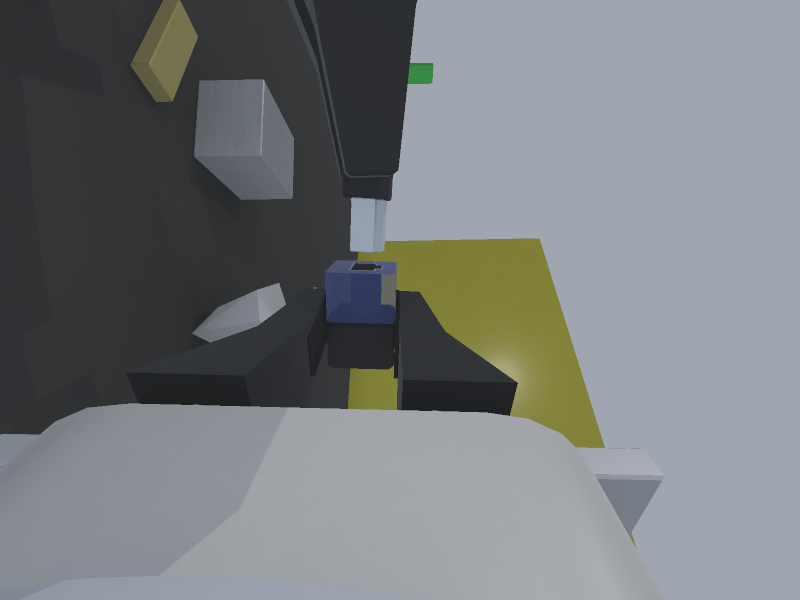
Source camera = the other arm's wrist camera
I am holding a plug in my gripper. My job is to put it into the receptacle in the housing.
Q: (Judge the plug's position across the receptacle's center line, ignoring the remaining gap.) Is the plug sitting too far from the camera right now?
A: No

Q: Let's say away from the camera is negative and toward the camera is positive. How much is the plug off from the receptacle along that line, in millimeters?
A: +9.6 mm

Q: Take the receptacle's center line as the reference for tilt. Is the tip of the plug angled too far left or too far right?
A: Too far left
